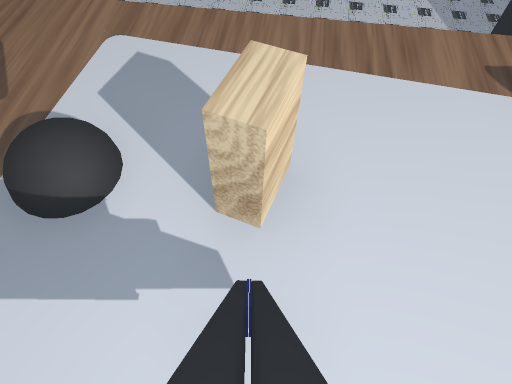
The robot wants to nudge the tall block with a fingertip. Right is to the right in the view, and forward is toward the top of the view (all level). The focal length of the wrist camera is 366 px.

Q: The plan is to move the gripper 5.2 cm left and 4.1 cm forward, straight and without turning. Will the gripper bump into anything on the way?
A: No

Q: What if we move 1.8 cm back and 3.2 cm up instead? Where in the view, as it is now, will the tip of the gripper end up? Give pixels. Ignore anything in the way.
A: (248, 318)
